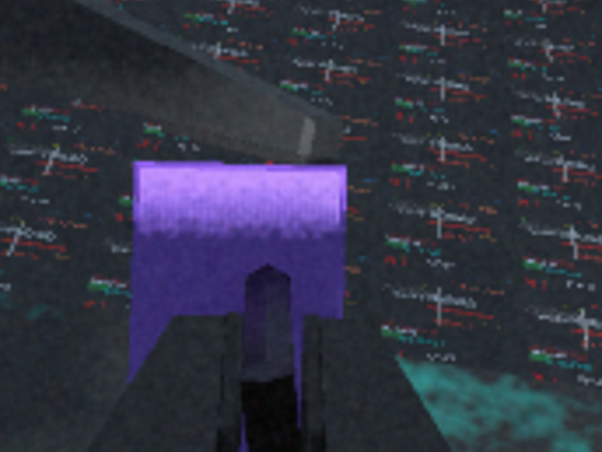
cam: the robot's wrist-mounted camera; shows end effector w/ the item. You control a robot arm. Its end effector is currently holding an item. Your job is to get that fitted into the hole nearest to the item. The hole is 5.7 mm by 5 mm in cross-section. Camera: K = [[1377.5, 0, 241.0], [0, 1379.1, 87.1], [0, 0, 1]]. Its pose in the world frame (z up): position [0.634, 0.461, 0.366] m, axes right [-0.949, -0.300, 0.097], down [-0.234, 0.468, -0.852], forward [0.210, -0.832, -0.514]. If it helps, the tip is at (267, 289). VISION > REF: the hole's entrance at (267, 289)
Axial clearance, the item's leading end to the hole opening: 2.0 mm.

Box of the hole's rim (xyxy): [245, 264, 290, 313]
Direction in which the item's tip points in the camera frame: [0.02, -0.11, 0.99]
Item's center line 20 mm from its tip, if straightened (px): (267, 306)
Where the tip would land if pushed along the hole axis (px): (267, 288)

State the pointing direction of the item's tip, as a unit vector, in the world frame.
[0.22, -0.88, -0.41]

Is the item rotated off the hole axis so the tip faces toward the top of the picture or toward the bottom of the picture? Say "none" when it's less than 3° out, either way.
Up

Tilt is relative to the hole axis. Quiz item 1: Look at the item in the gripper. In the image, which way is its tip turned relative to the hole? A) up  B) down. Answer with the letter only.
A

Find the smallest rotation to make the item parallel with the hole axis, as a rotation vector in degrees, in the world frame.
[10, 3, -1]

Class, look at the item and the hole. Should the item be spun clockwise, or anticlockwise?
clockwise

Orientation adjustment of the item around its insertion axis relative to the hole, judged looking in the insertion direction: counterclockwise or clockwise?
clockwise
